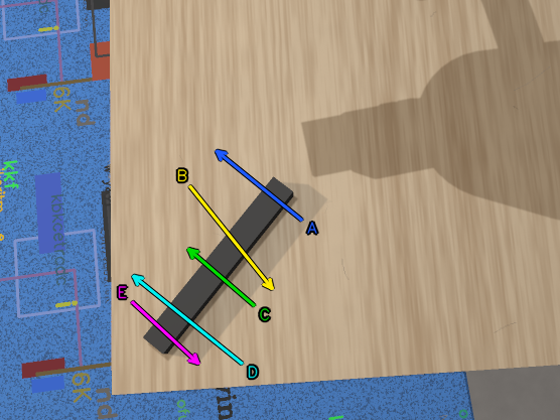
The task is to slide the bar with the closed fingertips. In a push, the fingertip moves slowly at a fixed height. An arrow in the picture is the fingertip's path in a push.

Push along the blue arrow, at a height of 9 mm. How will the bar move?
It slides, and turns counterclockwise by about 40° (seen from above).

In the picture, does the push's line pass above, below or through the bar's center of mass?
Above it

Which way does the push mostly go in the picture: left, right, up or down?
left
